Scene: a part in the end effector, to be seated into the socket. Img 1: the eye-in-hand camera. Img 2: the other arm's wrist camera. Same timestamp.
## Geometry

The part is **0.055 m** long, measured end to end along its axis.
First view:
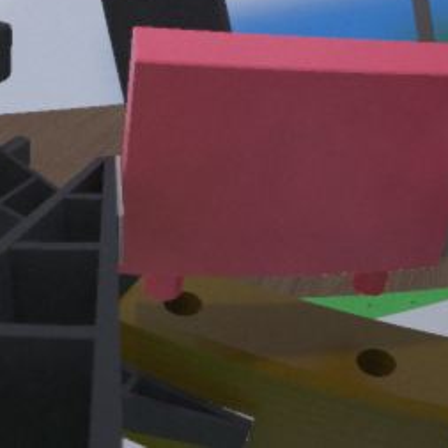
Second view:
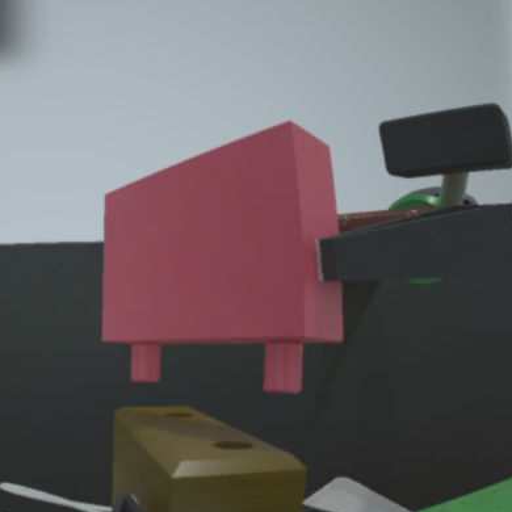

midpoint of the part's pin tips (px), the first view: (269, 290)
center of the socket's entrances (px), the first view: (277, 334)
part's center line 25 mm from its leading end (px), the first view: (292, 195)
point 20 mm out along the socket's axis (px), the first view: (295, 264)
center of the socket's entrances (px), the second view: (201, 427)
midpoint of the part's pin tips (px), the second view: (205, 386)
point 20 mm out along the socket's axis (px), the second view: (202, 348)
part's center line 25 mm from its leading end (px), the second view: (206, 283)
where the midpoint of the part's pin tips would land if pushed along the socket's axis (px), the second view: (203, 430)
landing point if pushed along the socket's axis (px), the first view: (260, 327)
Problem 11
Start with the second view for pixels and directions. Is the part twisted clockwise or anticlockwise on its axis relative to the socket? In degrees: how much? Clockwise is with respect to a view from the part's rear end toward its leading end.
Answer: 29° anticlockwise
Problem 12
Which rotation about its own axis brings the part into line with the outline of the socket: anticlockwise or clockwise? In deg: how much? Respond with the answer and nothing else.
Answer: 29° clockwise
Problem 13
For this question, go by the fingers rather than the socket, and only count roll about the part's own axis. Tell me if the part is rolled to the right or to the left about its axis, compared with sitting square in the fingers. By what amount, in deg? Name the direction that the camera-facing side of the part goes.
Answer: 1° left
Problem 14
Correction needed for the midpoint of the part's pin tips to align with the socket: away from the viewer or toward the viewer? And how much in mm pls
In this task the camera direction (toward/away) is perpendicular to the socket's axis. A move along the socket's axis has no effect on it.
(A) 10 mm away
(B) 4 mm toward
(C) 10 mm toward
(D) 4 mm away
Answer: D
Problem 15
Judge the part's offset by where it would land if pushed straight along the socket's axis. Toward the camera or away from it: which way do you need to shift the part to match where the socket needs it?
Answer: Away
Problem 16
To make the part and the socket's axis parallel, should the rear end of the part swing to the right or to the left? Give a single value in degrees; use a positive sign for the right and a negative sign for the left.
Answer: -1
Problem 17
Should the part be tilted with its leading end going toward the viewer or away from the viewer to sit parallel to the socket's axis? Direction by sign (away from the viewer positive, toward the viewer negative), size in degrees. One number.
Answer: 2
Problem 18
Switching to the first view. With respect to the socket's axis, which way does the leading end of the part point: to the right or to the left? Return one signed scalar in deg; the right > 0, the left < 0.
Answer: -1
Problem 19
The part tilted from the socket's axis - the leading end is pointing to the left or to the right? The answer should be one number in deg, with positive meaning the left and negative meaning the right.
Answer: 1
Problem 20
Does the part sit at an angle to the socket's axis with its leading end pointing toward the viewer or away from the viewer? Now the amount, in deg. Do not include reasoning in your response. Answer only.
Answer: 2° away
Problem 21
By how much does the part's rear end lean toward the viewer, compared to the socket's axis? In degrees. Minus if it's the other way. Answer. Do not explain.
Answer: 2
